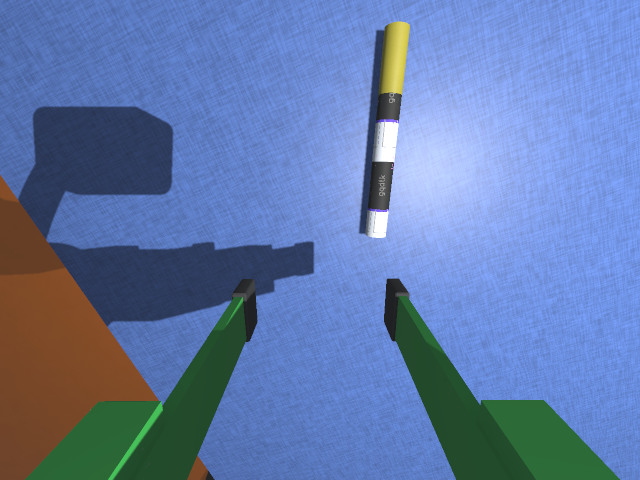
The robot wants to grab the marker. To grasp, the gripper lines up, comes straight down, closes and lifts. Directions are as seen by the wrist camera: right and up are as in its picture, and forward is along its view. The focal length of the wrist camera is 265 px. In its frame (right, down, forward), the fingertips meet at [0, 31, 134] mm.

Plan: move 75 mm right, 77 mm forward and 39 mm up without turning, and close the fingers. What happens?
A finger hits the marker on the way in.

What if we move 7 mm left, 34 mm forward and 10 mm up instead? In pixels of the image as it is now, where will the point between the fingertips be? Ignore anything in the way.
[309, 273]

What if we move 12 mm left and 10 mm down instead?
[296, 319]

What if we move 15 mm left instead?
[290, 300]

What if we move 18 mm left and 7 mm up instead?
[285, 286]

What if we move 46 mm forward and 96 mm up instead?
[320, 143]
